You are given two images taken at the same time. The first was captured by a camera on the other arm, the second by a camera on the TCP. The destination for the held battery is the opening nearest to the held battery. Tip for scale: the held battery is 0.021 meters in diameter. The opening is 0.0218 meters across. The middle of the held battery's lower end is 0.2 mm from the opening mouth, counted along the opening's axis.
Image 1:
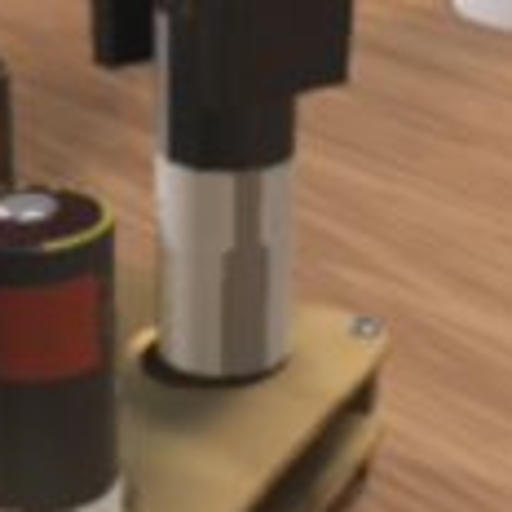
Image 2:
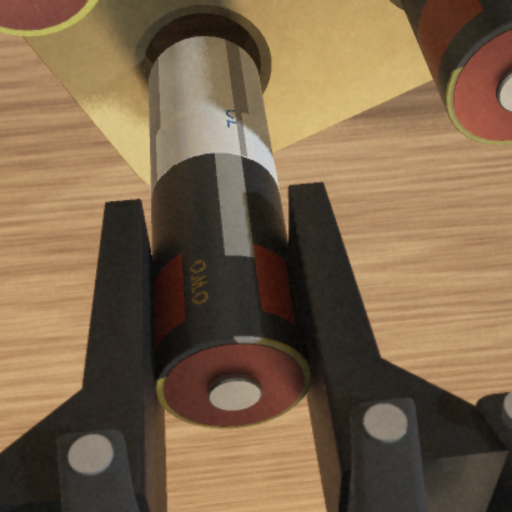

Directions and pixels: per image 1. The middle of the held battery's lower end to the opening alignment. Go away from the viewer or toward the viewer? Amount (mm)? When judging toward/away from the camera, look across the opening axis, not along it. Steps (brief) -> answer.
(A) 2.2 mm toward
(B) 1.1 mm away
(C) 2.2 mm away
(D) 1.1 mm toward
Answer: Image 1: tip at [223, 347], opening at [207, 353]
Image 2: tip at [204, 85], opening at [203, 69]
Let g be the gap along the axis, d the offset away from image 1's camera, and s the offset to the right in image 1
s ≈ 2.7 mm
In image 1 it looks 1.1 mm out along the axis: 0.89 g + 0.46 d = 1.1
In image 2 it looks 0.0 mm across the axis (right is positive): 0.78 d - 0.63 s = 0.0
Solving: g = 0.1 mm, d = 2.2 mm
Answer: A
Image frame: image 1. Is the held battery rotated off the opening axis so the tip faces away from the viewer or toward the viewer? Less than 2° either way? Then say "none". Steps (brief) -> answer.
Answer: If it were straight, the held battery would be seen about 63° from end-on
It's seen about 63° from end-on
Its tail end leans 63 - 63 = 0°
Answer: none
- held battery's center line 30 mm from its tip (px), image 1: [225, 170]
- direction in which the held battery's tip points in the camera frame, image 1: [-0.02, 0.86, 0.51]
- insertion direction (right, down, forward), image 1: [-0.02, 0.86, 0.51]
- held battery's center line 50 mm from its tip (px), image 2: [223, 278]
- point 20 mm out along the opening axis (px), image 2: [209, 135]
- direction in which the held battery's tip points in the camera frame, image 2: [-0.11, -0.75, 0.65]
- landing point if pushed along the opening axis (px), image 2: [204, 84]
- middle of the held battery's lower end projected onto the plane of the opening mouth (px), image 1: [223, 347]
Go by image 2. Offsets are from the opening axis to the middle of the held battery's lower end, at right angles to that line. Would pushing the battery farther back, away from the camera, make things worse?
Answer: Yes
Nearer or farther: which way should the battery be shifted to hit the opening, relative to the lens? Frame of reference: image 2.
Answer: Nearer
